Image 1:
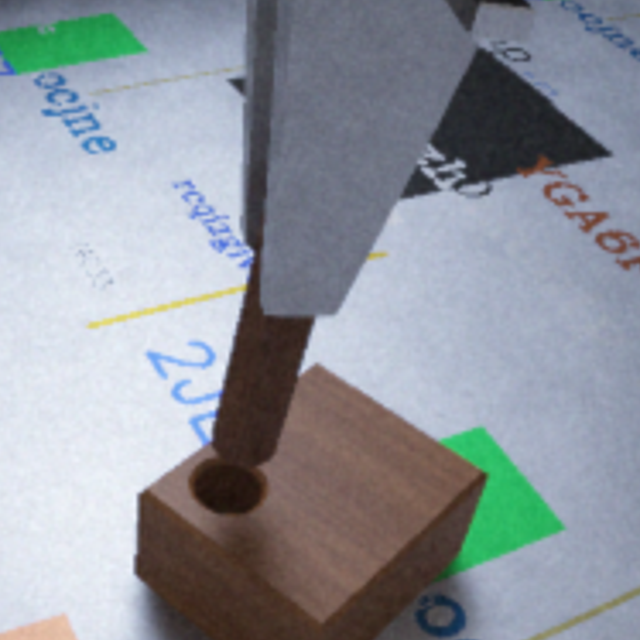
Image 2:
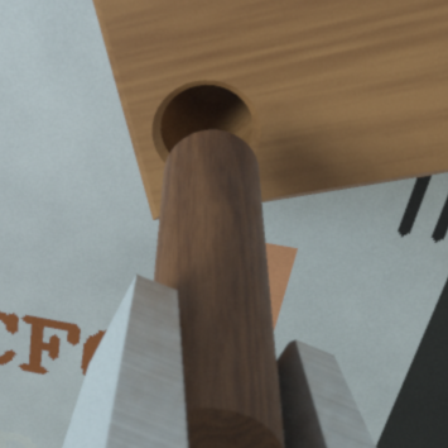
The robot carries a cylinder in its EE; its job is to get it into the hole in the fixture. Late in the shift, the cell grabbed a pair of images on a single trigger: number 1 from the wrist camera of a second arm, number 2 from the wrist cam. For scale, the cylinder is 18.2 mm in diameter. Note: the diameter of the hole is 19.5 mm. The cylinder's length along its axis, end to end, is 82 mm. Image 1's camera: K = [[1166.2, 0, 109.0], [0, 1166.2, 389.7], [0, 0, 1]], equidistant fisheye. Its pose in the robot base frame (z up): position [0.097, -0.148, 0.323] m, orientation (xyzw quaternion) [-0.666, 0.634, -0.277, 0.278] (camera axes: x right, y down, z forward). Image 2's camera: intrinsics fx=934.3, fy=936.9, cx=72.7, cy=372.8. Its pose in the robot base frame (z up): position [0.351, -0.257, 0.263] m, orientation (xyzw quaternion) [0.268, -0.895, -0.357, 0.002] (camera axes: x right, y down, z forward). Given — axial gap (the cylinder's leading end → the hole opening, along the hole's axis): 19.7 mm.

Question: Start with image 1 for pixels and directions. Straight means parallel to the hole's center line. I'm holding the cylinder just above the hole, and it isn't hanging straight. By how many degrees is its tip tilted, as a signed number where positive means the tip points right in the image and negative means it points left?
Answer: -5°

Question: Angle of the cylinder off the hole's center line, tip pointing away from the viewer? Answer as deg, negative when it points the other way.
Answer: +1

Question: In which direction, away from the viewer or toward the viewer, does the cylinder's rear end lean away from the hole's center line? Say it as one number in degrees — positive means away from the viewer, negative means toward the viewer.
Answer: -1

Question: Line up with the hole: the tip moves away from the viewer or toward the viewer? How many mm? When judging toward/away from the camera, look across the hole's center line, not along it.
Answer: Away, 1 mm

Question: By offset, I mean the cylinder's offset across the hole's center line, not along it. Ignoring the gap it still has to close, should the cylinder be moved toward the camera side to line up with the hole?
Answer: No
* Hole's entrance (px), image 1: (228, 485)
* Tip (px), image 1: (243, 441)
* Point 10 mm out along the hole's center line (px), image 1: (232, 460)
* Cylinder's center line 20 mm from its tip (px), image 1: (257, 388)
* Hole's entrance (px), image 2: (205, 132)
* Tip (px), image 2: (211, 174)
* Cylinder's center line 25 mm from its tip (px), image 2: (210, 238)
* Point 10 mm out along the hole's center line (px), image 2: (201, 154)
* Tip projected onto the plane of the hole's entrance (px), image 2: (218, 129)
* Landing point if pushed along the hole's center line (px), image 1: (236, 490)
